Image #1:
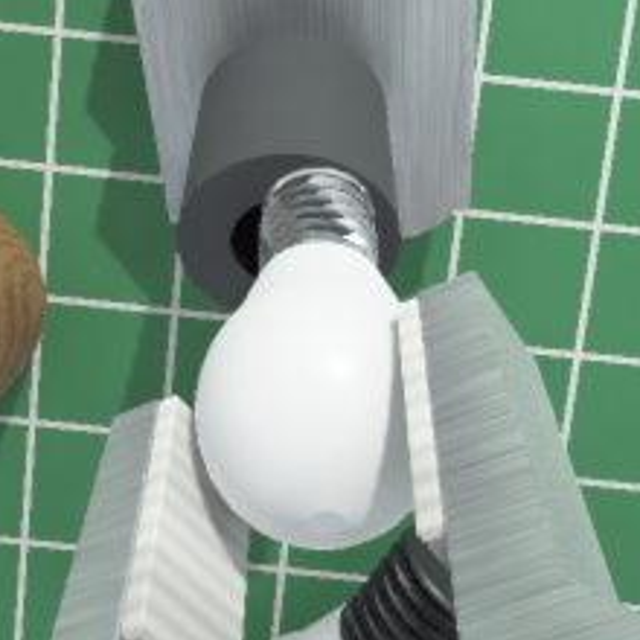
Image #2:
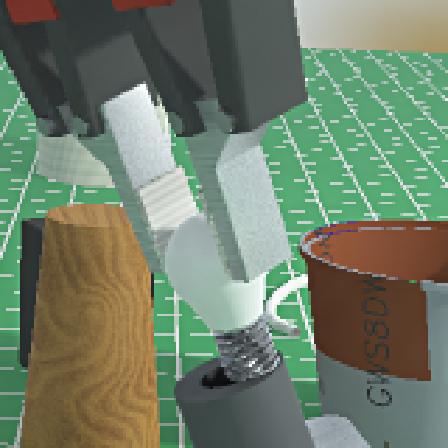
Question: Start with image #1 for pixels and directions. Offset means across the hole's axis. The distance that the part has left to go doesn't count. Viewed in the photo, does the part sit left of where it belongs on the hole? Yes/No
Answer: No
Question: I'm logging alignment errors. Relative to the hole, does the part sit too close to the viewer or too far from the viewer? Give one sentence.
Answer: It sits too close to the viewer.
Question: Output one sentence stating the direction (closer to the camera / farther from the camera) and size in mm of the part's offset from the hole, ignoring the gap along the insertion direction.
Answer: The part is 5.3 mm closer to the camera.
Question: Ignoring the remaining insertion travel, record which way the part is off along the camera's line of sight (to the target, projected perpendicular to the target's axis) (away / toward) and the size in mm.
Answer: Toward, 5.3 mm
